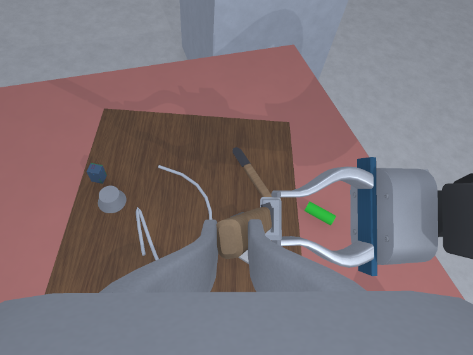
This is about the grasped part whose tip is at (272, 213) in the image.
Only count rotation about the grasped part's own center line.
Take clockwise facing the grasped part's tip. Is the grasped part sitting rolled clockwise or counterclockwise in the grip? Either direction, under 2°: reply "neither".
Clockwise
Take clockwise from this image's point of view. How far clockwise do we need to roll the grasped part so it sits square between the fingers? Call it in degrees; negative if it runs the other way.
+7
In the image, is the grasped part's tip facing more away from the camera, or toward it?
Away
